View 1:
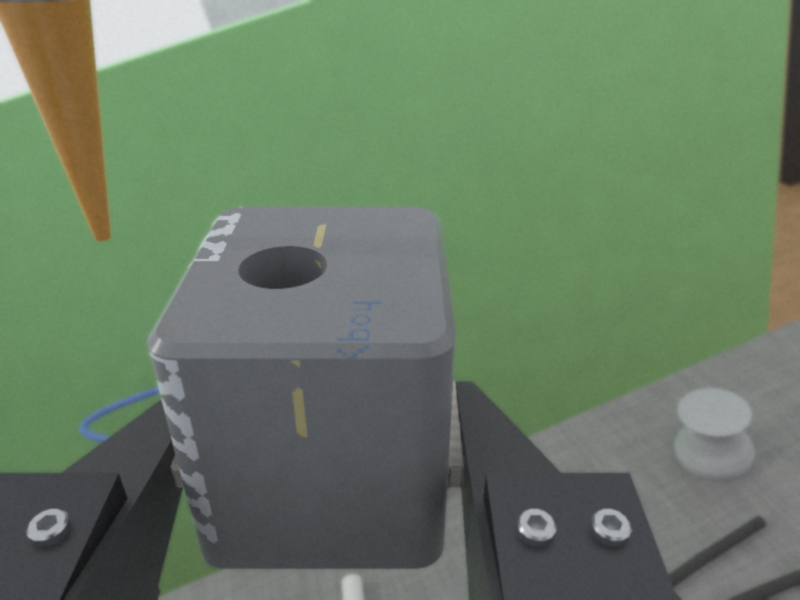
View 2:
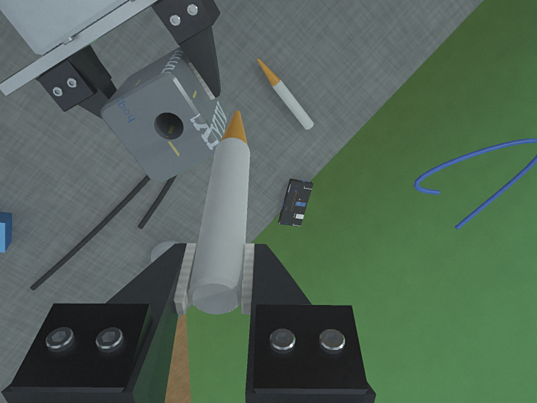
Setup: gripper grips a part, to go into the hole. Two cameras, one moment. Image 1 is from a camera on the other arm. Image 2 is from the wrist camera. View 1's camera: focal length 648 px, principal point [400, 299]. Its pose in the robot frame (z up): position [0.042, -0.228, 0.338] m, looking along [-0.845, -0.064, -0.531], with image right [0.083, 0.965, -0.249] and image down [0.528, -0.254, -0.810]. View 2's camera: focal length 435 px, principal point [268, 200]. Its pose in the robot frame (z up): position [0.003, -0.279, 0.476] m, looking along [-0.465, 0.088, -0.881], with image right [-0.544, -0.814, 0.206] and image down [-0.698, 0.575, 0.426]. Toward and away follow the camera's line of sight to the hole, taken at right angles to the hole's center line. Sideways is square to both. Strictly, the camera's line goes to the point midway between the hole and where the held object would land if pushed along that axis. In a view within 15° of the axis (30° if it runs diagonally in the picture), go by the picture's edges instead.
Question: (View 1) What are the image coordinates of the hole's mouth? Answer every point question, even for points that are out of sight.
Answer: [283, 266]

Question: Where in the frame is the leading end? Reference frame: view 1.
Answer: [103, 238]

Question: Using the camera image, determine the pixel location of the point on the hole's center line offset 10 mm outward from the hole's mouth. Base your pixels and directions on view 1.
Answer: [275, 198]

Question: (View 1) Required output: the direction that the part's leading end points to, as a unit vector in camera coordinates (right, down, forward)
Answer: [0.00, 0.86, 0.51]

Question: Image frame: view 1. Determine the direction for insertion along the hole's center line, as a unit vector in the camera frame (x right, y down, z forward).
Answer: [0.00, 0.85, 0.53]

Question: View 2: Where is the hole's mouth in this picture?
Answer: [168, 126]

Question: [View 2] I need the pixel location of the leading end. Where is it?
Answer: [237, 113]

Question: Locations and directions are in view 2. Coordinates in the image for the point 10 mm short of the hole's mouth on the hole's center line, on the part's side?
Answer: [163, 136]

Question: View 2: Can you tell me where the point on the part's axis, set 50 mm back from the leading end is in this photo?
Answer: [229, 180]

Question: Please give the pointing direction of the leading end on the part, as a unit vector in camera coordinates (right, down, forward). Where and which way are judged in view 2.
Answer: [-0.01, -0.58, 0.82]

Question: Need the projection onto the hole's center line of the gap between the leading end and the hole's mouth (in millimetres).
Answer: 0.2 mm

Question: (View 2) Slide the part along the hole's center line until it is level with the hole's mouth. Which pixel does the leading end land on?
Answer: [237, 112]

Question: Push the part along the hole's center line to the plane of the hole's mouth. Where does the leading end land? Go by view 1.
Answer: [103, 239]

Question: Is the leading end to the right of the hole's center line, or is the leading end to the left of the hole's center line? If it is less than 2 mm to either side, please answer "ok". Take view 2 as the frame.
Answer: right

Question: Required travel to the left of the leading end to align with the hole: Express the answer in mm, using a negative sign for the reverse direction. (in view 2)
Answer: 24.2

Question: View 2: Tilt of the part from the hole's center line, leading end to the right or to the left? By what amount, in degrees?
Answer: left, 1°

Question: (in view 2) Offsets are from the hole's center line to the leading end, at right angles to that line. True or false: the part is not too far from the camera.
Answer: True

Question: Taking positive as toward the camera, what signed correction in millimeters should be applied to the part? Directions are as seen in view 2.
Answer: -15.6 mm

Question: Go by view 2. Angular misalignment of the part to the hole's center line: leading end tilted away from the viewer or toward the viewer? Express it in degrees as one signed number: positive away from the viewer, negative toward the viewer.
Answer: -1

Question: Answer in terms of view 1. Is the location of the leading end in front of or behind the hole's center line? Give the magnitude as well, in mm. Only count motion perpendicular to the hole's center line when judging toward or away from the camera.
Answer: behind, 17.2 mm

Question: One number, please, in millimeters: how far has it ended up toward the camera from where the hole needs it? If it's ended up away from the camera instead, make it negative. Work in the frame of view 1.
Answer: -17.2 mm
